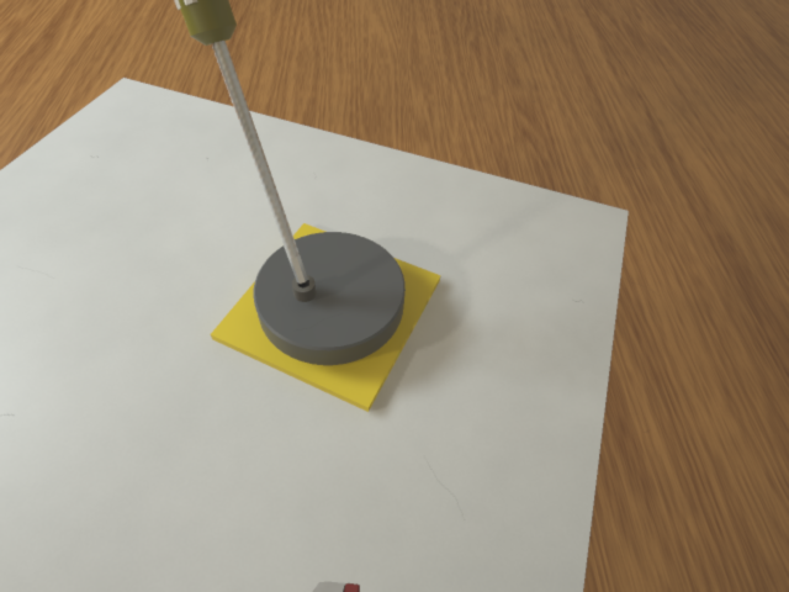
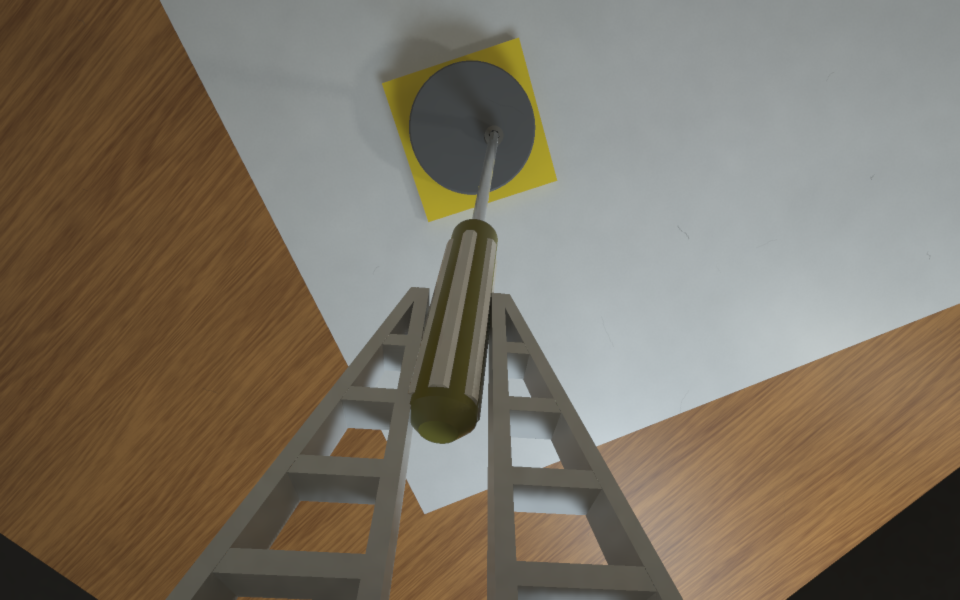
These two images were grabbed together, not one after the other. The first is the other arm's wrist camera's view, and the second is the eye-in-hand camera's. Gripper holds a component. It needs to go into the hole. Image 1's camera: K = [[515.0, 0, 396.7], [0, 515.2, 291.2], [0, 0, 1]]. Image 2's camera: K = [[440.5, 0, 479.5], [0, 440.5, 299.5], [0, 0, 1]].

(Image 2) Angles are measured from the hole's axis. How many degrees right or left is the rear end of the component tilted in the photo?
7° left.

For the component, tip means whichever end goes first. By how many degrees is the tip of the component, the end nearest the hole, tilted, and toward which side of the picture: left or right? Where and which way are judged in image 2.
7° to the right

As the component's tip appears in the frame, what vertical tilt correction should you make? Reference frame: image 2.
Tip tilted down

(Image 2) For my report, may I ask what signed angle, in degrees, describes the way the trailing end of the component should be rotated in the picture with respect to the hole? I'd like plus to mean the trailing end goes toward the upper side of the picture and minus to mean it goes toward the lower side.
+29°

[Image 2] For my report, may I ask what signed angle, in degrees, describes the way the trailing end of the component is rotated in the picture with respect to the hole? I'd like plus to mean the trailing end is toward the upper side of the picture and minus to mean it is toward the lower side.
-29°

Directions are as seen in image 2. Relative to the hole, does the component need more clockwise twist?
No.

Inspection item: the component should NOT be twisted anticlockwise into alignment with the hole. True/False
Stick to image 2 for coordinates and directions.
False
